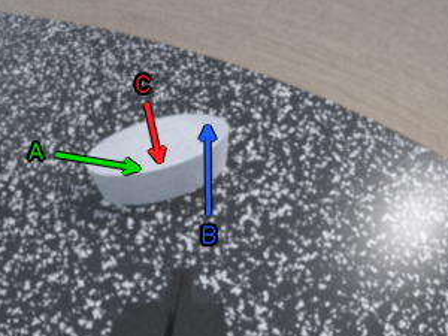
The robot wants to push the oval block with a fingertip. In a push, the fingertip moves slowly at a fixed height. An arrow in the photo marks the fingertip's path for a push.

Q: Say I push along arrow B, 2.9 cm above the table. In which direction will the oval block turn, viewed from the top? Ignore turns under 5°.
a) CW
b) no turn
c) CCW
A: c

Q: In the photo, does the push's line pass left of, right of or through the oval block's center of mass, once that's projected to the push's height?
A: Right of it

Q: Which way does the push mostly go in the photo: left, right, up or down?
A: up

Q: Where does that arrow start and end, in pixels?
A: From (208, 214) to (207, 127)
